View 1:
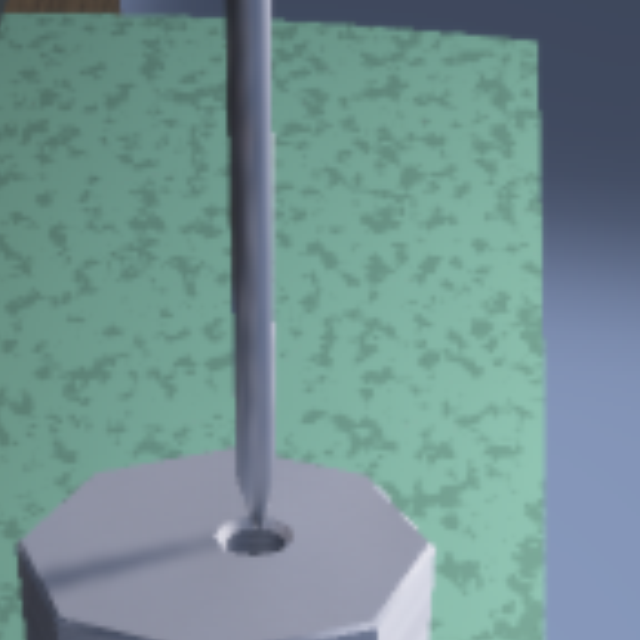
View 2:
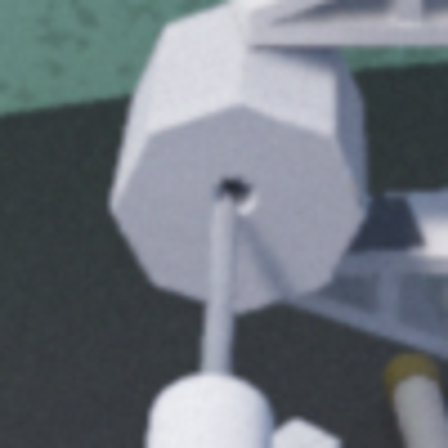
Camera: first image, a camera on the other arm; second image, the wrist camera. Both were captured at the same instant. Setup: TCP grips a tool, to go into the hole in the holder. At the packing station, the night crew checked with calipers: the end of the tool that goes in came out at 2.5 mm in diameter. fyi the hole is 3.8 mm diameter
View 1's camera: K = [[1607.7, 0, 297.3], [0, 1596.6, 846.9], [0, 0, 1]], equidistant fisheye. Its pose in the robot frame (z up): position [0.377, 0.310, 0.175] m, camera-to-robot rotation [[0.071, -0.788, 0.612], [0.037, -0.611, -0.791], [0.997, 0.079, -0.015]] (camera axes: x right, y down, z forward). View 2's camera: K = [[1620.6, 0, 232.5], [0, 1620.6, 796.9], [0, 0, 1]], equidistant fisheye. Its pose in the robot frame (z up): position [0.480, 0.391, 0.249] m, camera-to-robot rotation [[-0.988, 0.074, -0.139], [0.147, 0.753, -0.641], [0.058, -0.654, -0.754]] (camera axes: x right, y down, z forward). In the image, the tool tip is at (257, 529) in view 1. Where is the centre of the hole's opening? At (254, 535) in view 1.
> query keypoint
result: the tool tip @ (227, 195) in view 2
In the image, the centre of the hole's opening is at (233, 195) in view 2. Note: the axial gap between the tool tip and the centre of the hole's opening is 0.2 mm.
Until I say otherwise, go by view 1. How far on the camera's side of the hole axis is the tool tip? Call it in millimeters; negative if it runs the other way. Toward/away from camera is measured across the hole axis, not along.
-0.5

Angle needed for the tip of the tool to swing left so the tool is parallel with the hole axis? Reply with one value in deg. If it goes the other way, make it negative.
0.9
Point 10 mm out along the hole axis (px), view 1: (254, 393)
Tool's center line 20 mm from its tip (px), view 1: (251, 234)
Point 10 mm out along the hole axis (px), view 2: (228, 245)
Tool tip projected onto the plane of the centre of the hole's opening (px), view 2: (227, 194)
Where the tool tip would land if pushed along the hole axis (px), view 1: (257, 531)

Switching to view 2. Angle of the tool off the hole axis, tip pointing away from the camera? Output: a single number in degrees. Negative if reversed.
-0.8

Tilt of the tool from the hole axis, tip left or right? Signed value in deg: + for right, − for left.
-0.9
